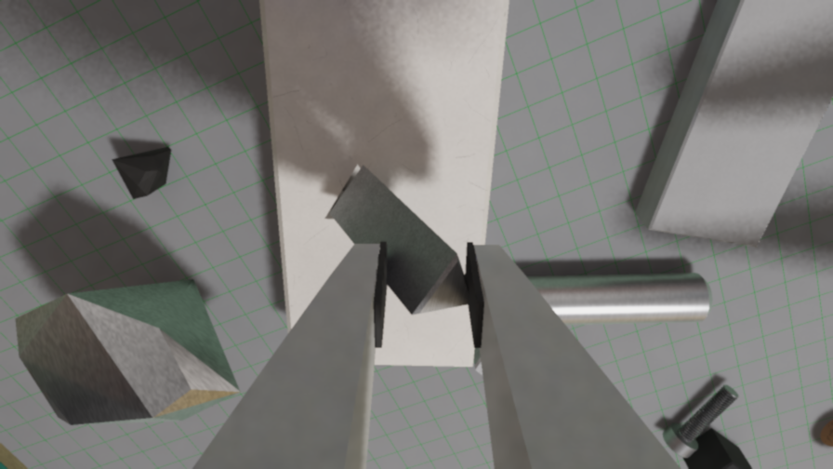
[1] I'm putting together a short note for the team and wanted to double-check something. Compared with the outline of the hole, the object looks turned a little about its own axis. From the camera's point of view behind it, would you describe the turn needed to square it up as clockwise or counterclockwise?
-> Counterclockwise
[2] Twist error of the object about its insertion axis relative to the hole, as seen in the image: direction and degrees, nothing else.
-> clockwise 8°
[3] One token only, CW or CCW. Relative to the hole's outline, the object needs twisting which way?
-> CCW
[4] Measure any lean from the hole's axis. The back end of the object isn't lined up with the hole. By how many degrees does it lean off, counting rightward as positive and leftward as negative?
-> +29°
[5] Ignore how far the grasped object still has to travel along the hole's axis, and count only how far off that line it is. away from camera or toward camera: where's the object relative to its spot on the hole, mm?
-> toward camera, 3.3 mm
